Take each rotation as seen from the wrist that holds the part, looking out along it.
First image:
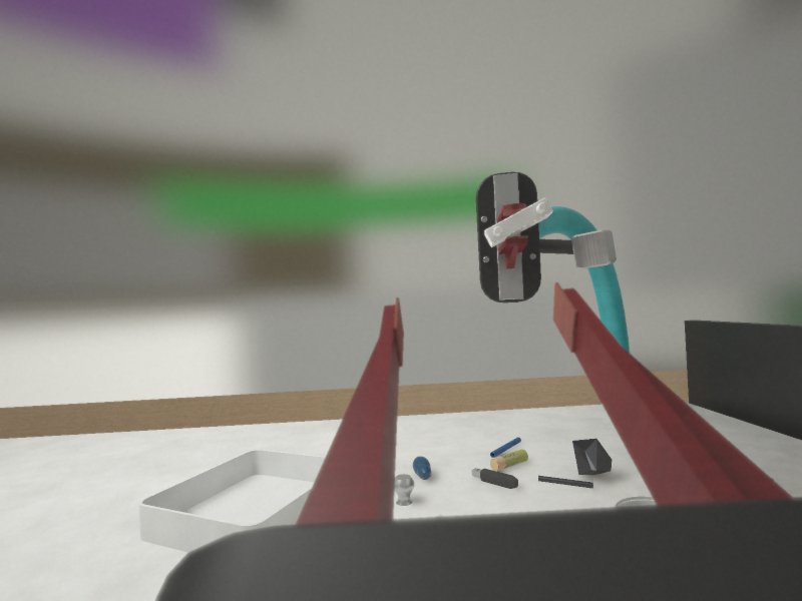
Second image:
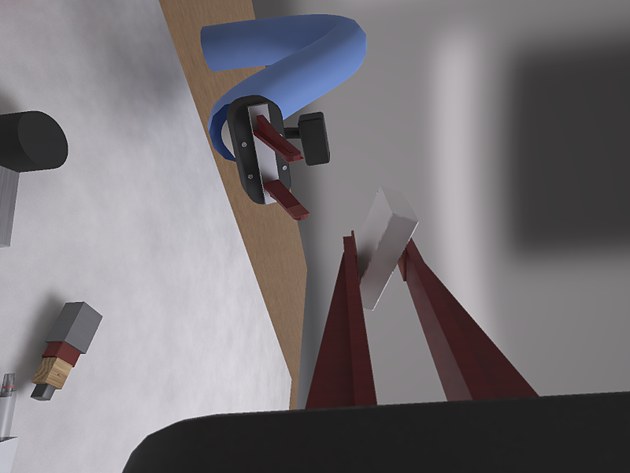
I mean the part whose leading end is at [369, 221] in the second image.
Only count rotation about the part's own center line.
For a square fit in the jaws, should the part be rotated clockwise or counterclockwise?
counterclockwise
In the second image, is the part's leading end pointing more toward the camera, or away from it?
away
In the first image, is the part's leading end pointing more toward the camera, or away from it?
toward
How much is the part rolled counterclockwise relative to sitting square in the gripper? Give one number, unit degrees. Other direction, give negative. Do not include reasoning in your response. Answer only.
-25
